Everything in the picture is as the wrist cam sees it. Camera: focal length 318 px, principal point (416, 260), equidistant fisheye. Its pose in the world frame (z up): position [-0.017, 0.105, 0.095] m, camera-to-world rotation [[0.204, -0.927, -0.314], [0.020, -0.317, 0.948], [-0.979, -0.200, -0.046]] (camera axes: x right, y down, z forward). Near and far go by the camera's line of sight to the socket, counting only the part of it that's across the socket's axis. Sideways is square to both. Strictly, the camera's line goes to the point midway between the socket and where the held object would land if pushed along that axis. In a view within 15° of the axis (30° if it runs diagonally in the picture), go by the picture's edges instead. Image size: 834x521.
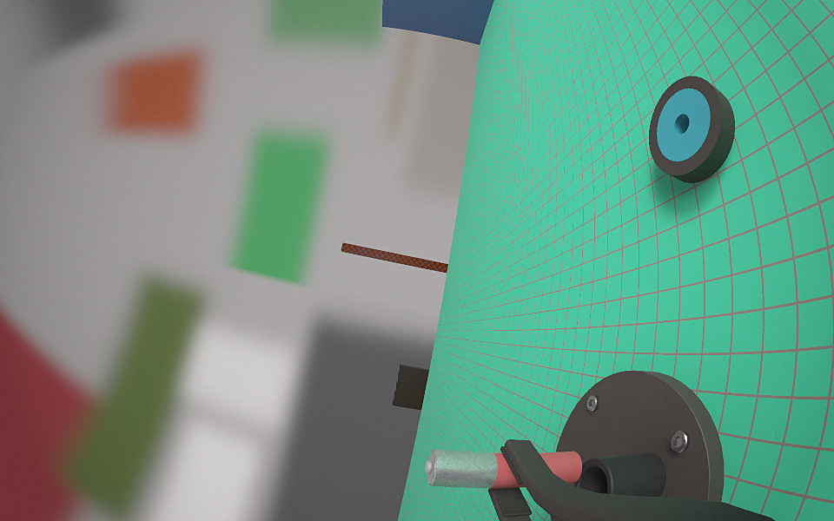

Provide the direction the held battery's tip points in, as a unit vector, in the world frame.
[0.02, 0.01, -1.00]
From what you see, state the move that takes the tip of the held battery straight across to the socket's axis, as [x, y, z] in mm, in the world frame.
[2.8, -10.4, 0.0]
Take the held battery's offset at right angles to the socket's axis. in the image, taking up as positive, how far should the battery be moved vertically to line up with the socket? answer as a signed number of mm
-7 mm
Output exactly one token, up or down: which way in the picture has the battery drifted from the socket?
up
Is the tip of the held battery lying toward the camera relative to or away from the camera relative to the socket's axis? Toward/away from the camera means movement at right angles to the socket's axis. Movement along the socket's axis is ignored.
away
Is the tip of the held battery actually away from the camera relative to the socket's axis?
yes
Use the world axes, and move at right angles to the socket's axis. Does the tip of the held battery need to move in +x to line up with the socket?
yes
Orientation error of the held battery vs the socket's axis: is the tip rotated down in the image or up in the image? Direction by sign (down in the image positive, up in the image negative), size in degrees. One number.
-0.9
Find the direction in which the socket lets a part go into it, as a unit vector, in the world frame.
[0.00, 0.00, -1.00]
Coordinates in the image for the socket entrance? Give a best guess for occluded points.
(591, 488)
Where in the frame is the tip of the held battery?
(573, 467)
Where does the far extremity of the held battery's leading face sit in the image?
(564, 468)
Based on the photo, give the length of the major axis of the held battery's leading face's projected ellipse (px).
31 px
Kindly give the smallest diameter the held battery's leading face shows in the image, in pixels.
18 px
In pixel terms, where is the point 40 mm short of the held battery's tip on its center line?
(445, 468)
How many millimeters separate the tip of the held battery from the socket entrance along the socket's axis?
1 mm
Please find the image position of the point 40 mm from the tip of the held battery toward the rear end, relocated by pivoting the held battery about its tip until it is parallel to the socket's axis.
(446, 466)
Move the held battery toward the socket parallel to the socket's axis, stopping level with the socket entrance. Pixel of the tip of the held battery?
(575, 467)
